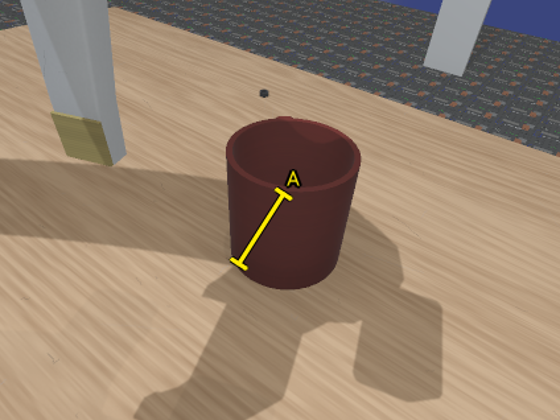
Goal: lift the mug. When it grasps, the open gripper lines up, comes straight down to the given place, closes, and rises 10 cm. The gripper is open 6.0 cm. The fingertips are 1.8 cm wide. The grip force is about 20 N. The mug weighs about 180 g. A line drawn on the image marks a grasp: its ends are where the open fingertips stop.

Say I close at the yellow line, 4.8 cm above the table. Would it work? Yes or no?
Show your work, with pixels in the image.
Open fingertips: (238, 263) and (283, 194)
Way in: clear.
The fingers overlap it by 2.8 cm from their tips.
Width at the pads: 0.5 cm
Once gripped, the pads press on it about 10° from head-on.
Weight: about 180 g
Center of mass: (287, 204), 4.0 cm horizontally from the middle of where it's gripped
The pads can hold that.
Answer: Yes
